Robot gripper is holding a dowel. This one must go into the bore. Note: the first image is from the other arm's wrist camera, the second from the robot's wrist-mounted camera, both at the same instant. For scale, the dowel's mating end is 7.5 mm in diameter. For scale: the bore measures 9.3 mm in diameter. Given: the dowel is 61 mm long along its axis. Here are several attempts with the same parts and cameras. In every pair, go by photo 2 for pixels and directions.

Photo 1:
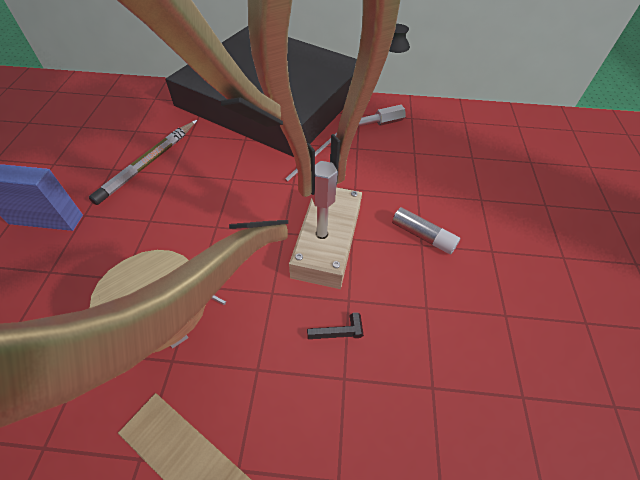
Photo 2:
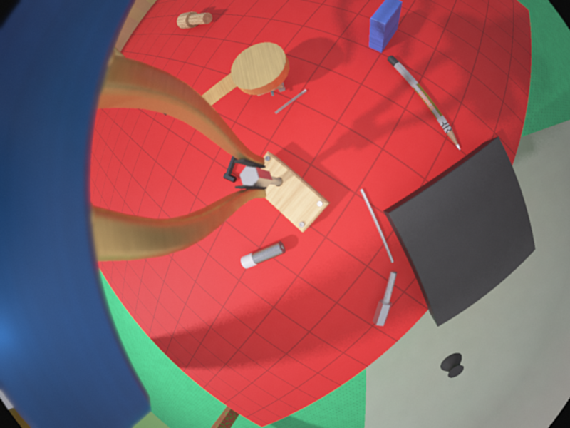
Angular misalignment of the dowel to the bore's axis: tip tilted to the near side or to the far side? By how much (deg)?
0°
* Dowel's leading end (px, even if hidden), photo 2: [278, 181]
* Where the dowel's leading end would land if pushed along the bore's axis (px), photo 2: [278, 181]
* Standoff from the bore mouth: 0.1 mm

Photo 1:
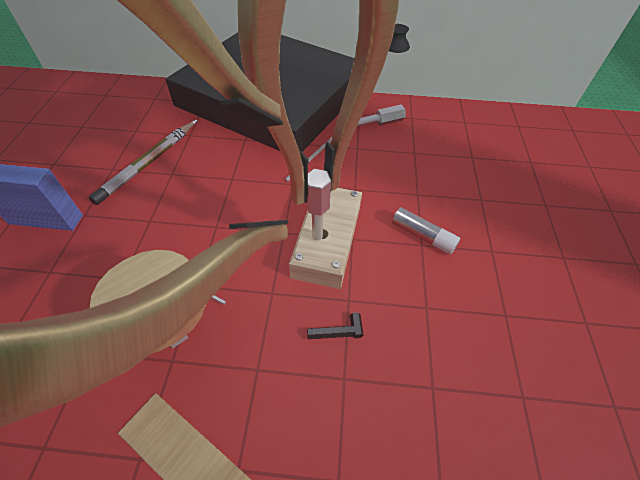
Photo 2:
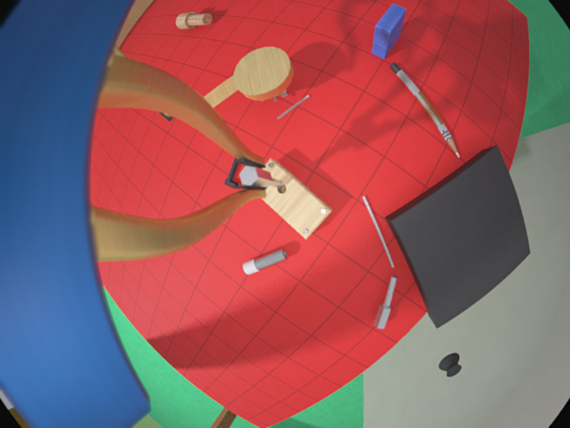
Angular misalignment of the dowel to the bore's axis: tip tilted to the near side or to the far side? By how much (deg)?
4° to the near side
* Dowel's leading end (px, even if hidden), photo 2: [279, 184]
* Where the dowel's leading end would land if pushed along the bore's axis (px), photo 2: [280, 184]
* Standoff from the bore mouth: 1.0 mm
